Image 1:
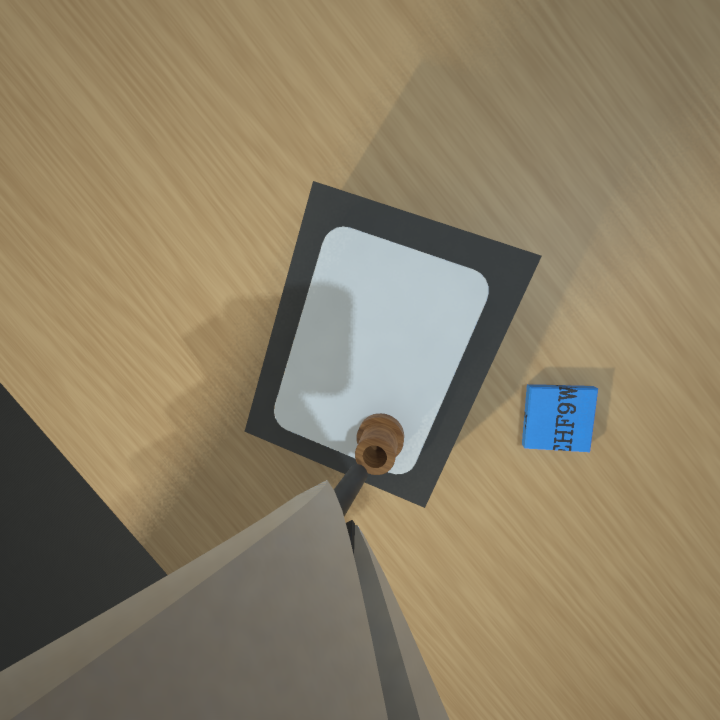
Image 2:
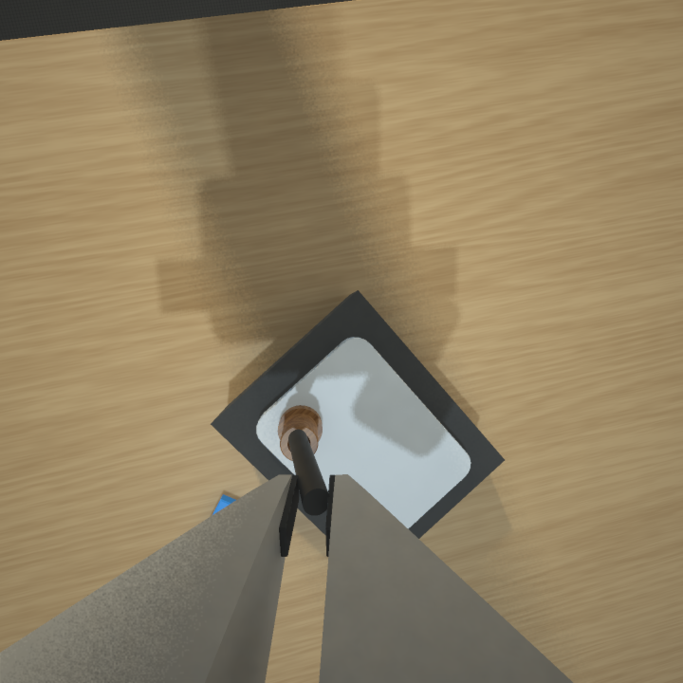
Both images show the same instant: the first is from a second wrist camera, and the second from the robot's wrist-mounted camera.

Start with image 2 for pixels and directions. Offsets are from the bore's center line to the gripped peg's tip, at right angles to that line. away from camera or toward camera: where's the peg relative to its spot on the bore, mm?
toward camera, 4.8 mm

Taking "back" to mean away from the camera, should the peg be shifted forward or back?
back

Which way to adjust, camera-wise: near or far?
Far.

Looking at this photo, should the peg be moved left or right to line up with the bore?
It should be moved right.

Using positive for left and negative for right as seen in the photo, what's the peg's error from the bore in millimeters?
+0.6 mm

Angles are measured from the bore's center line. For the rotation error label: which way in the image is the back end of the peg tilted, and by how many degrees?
Right, 8°

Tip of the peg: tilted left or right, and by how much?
Left by 8°
